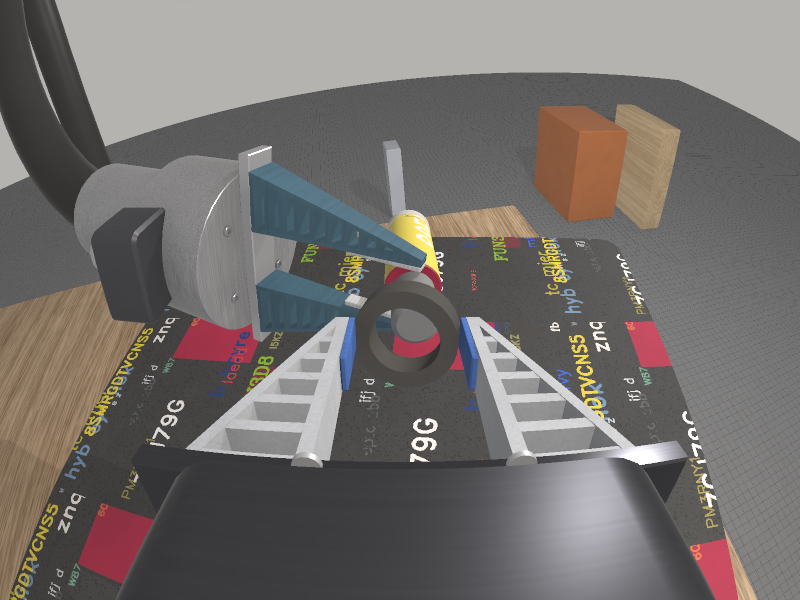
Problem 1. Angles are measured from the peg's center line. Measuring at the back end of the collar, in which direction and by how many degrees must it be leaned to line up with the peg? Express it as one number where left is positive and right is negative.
-10.4°
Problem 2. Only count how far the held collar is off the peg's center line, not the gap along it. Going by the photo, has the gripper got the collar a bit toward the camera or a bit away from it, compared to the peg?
A bit toward the camera, 4.6 mm.
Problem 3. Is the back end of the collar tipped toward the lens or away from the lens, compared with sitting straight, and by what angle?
Toward the lens, 5.2°
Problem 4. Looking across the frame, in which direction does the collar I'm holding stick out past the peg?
To the left.
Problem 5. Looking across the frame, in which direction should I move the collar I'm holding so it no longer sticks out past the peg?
To the right.
